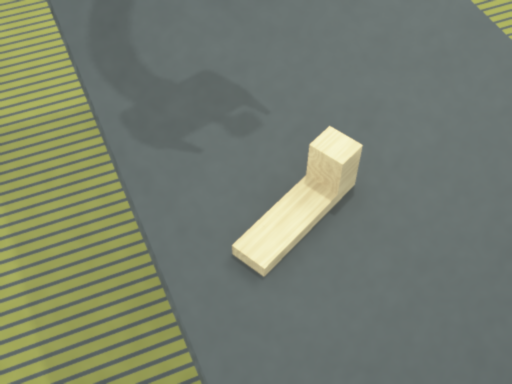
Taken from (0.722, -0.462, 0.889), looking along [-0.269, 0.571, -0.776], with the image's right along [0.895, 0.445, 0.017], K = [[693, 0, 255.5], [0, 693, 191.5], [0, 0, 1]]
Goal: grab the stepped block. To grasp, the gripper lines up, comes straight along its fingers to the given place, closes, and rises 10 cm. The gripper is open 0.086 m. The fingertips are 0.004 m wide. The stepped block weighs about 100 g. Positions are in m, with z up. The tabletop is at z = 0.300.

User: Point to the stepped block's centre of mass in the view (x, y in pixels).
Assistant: (312, 191)
